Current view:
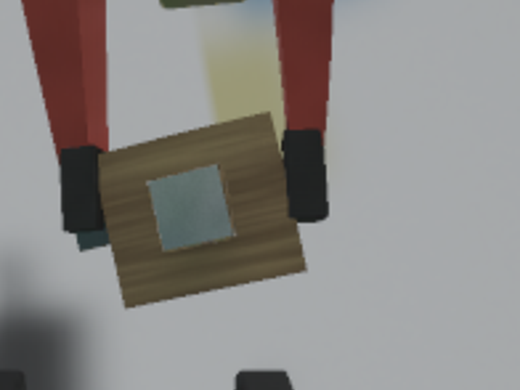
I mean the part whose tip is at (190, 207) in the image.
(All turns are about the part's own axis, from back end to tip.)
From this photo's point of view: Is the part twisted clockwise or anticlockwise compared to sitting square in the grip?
Anticlockwise

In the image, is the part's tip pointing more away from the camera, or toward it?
Toward

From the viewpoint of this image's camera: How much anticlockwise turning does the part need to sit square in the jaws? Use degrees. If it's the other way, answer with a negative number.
-9
